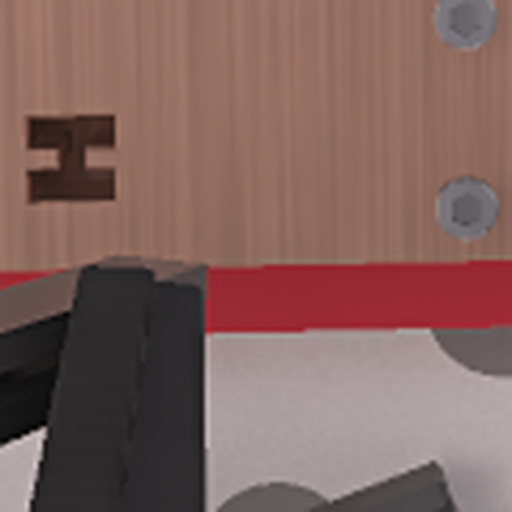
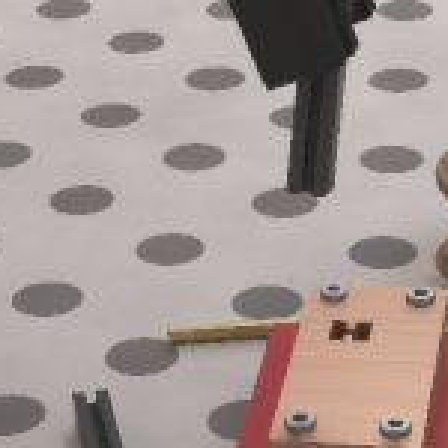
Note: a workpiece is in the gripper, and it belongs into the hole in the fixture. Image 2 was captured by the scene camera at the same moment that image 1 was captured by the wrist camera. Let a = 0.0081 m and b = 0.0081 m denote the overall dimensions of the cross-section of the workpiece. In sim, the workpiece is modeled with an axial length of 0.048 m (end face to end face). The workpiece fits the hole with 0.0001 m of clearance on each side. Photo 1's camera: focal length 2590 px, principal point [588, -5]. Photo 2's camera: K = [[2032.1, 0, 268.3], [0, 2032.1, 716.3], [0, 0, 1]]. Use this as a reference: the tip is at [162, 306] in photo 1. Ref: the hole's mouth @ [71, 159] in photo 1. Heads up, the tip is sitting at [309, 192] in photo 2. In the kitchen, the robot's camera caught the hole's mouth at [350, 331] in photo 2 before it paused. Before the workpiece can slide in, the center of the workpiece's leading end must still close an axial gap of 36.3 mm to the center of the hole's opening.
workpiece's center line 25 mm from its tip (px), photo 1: [37, 351]
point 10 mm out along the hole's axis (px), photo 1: [59, 176]
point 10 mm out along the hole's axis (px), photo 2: [350, 288]
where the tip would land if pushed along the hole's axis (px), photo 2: [311, 356]
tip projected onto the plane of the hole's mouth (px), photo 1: [190, 224]
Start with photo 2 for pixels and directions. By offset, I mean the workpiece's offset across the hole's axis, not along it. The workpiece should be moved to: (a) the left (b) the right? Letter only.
b
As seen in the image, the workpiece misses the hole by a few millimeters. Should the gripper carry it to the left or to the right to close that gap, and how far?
To the right, 8.1 mm
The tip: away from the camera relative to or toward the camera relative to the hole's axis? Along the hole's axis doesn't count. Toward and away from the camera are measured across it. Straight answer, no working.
toward
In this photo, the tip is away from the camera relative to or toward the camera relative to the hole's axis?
toward
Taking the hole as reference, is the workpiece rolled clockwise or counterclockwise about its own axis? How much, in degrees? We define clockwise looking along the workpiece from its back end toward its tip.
clockwise, 4°
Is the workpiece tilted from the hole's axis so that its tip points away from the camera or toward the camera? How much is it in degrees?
toward, 16°
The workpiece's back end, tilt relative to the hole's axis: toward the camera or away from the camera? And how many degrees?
away, 16°
